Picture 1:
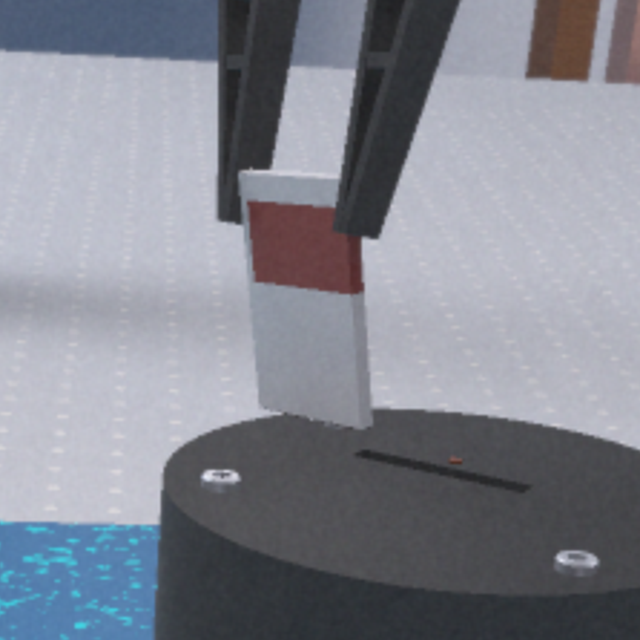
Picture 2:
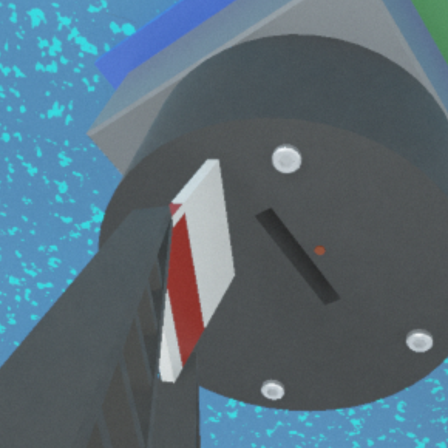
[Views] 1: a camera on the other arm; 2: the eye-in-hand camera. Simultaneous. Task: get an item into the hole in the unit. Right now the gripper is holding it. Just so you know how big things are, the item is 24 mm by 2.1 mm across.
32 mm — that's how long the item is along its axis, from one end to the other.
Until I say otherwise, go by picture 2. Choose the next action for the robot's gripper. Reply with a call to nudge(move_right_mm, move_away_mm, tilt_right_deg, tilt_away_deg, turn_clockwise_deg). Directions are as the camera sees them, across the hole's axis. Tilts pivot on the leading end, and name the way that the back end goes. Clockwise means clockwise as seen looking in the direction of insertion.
nudge(16.1, 9.1, 8, 6, -27)
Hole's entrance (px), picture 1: (441, 470)
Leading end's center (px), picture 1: (314, 417)
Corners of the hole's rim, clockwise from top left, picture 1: (351, 455), (363, 449), (534, 486), (523, 493)
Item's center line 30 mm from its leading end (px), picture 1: (296, 189)
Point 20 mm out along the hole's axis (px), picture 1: (460, 323)
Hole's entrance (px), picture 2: (299, 258)
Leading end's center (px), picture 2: (222, 219)
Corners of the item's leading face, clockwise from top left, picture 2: (207, 159), (219, 159), (234, 274), (224, 273)
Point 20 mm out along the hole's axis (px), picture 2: (288, 329)
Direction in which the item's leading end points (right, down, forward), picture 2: [0.31, -0.47, 0.83]
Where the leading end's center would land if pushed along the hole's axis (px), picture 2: (226, 203)
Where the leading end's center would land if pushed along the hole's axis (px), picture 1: (311, 453)
